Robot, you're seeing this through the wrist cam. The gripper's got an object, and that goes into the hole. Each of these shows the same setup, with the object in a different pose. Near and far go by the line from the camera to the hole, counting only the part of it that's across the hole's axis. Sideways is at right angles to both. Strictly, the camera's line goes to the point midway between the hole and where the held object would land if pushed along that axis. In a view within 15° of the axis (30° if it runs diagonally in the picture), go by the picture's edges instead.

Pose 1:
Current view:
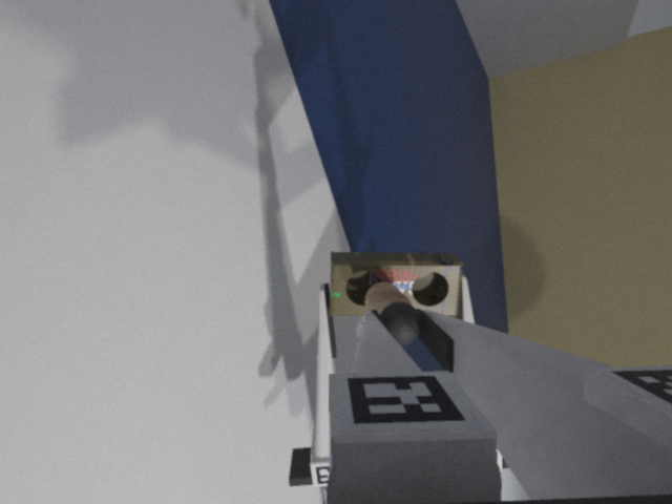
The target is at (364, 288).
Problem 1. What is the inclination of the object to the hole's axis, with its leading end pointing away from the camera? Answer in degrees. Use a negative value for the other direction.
11.1
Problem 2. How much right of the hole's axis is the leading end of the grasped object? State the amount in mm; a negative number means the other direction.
7.5
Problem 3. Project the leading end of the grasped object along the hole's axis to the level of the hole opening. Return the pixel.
(381, 293)
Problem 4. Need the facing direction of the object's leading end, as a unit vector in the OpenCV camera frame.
[-0.05, -0.06, 1.00]

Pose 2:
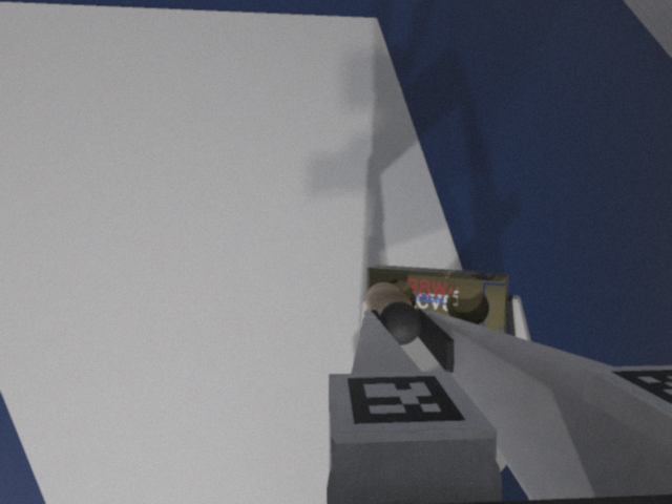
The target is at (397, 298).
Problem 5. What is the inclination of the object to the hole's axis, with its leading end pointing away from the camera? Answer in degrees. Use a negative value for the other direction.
26.4
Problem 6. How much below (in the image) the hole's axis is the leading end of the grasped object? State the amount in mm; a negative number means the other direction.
-2.0
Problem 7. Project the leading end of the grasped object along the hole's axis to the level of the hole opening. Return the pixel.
(387, 298)
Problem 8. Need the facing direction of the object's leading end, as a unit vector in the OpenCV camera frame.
[-0.05, -0.06, 1.00]

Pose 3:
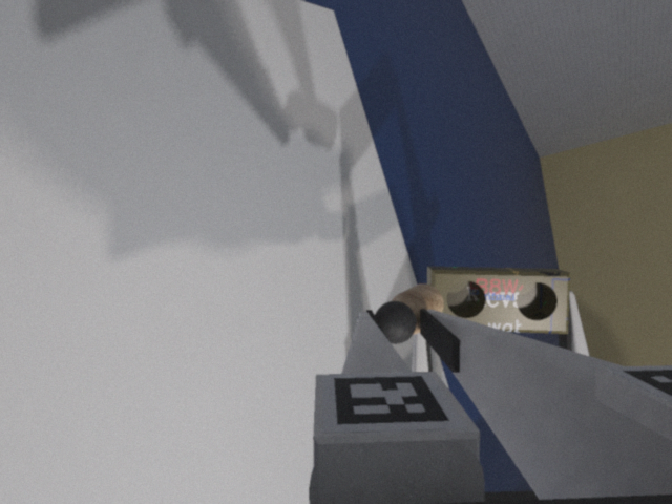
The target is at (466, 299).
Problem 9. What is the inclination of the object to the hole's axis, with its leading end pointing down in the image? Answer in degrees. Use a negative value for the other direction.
0.2
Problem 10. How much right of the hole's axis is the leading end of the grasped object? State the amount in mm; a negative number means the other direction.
-19.9
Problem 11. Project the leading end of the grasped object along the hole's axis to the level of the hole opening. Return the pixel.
(422, 298)
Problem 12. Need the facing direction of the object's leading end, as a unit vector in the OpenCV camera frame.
[0.46, -0.05, 0.88]
